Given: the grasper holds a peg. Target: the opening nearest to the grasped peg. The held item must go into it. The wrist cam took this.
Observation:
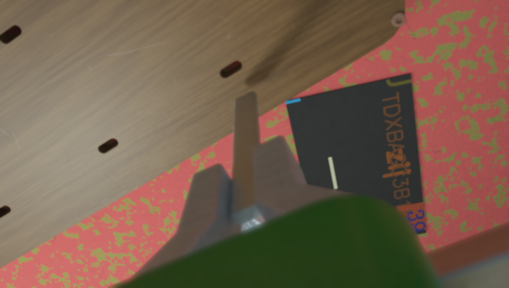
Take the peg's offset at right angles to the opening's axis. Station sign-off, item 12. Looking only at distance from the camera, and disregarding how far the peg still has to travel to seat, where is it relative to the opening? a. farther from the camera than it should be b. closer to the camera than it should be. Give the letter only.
a
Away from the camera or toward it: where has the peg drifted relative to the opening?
Away from it
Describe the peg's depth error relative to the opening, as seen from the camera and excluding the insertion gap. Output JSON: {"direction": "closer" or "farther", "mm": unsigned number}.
{"direction": "farther", "mm": 8.0}
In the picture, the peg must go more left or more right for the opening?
More left
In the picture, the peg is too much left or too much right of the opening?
Too much right
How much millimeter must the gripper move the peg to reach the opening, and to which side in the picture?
5.8 mm to the left
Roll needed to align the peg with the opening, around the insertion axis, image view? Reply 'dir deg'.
ccw 6
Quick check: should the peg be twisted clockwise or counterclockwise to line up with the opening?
counterclockwise
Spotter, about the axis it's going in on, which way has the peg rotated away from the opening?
Clockwise
